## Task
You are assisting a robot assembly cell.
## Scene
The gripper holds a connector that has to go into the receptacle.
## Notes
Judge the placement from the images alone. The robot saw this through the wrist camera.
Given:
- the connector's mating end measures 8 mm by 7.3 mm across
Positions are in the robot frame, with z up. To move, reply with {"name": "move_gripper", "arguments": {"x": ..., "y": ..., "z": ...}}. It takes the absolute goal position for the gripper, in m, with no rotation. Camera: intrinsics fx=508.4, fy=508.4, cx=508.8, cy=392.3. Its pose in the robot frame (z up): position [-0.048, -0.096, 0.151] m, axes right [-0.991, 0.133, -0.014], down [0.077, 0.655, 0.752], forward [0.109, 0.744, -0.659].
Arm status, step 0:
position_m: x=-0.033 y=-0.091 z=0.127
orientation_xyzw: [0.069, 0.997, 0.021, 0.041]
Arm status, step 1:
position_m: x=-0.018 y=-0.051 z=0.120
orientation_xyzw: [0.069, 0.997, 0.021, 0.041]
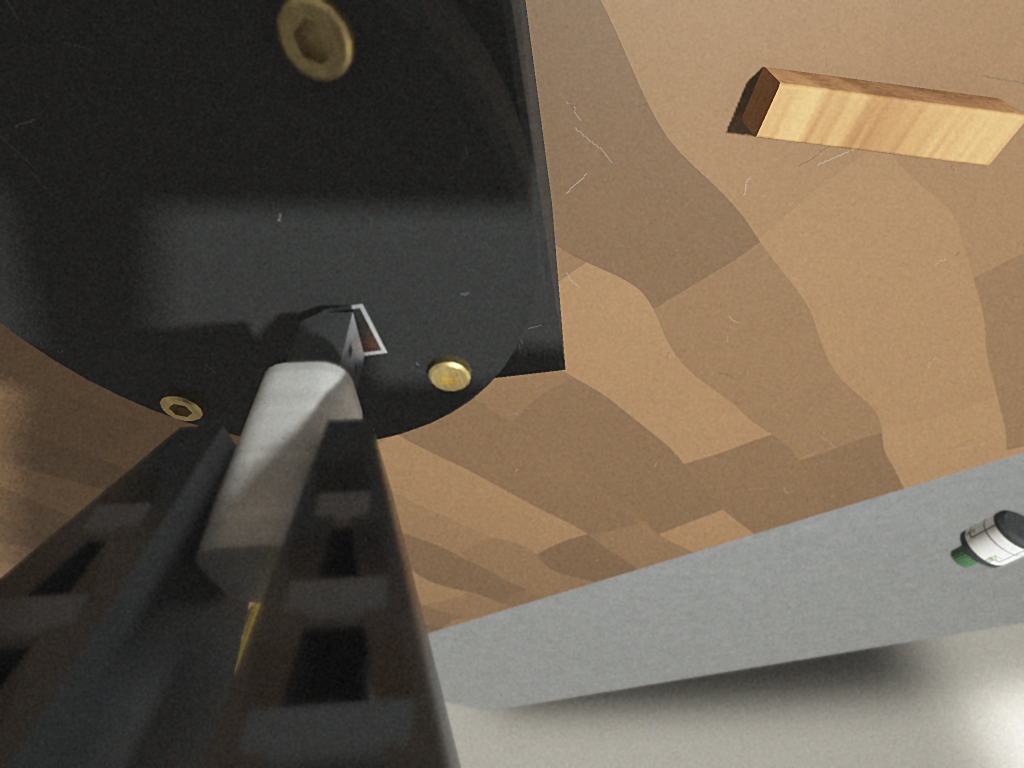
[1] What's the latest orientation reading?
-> [0.069, 0.997, 0.021, 0.041]
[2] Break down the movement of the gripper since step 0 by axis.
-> x=0.015 y=0.040 z=-0.007
